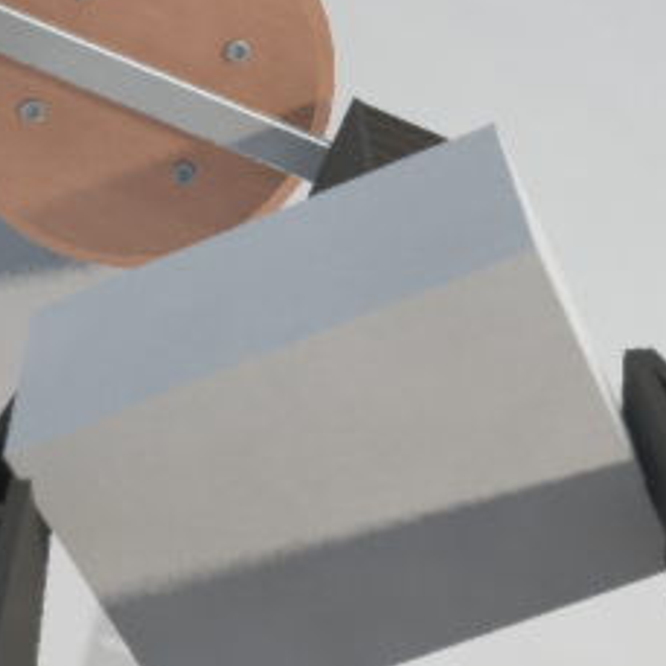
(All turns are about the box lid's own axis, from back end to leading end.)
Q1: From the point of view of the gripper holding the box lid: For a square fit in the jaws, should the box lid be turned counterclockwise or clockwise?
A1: clockwise
